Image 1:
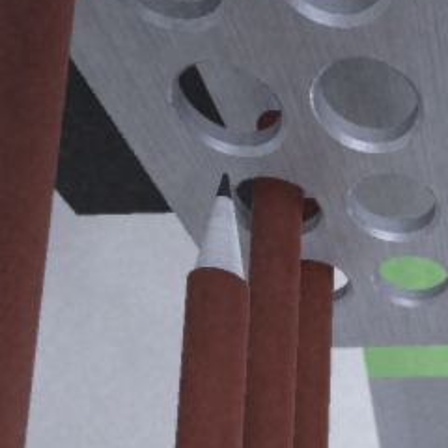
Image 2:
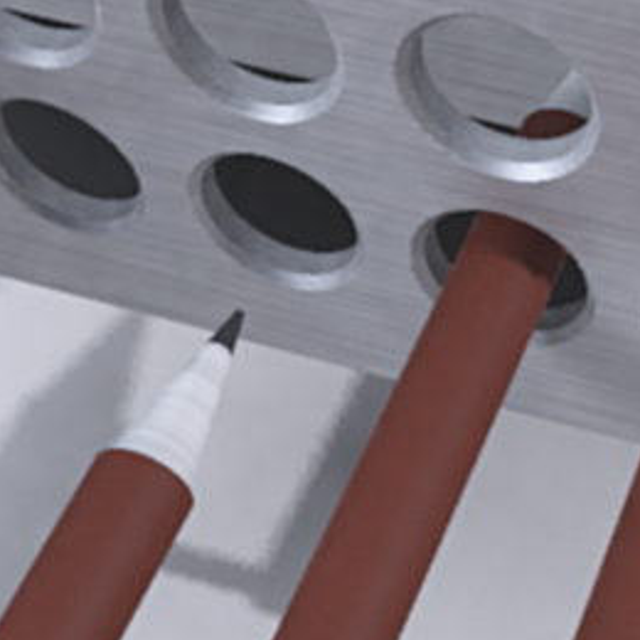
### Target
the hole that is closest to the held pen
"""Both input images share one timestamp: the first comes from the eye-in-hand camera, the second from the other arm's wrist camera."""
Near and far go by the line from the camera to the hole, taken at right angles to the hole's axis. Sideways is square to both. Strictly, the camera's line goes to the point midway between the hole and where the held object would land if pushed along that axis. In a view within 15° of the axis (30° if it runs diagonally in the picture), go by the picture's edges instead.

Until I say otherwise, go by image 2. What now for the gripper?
It's lined up and straight, so guide it straight in.
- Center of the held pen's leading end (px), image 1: [225, 175]
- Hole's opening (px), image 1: [230, 112]
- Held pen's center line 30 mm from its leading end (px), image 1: [213, 376]
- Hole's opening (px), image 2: [274, 223]
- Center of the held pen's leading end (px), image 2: [240, 312]
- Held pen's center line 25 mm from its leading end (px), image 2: [92, 573]
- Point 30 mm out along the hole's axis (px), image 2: [105, 520]
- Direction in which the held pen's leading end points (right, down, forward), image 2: [0.31, -0.74, 0.59]
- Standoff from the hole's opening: 9.1 mm
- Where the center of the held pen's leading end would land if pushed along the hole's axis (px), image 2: [286, 230]
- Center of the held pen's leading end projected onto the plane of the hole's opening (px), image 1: [229, 118]
